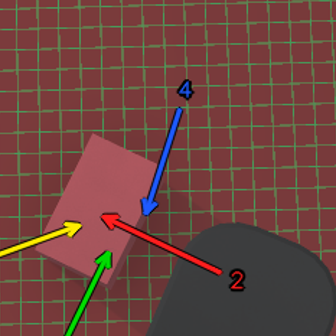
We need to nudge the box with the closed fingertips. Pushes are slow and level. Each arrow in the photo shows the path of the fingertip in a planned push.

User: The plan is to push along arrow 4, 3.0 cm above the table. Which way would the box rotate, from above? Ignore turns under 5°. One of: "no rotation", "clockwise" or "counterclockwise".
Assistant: clockwise
